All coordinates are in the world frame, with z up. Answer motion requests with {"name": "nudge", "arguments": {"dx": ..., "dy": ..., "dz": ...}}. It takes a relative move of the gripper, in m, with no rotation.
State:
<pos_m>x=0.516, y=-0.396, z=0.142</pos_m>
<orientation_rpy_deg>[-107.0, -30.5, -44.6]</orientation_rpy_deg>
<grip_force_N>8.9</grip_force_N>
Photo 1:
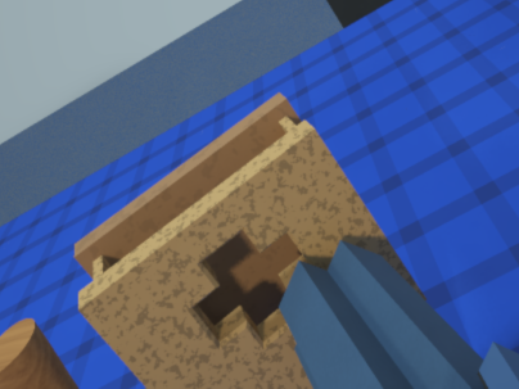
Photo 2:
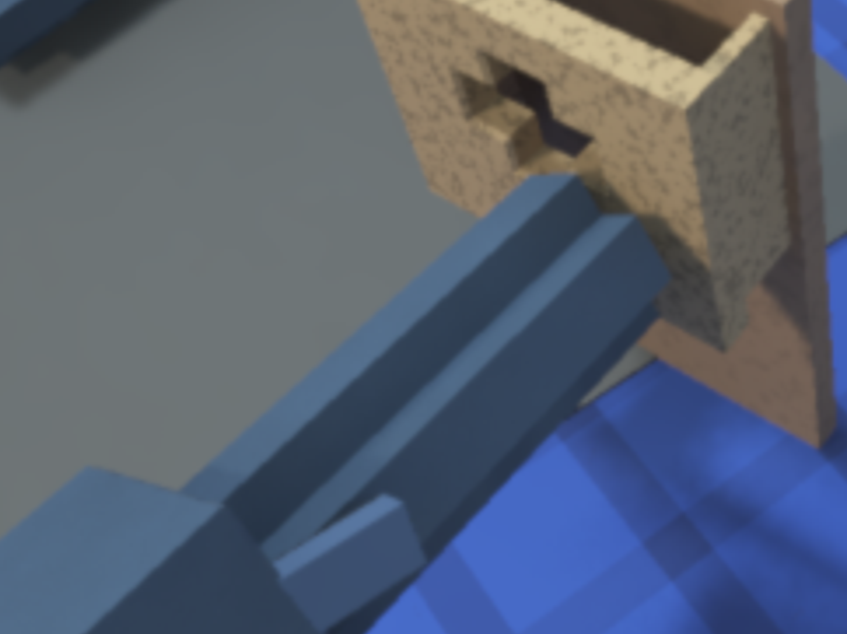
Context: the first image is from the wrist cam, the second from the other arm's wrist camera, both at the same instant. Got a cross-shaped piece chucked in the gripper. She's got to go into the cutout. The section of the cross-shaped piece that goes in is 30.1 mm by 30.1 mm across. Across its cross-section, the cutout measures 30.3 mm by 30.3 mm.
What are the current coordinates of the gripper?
x=0.516, y=-0.396, z=0.142
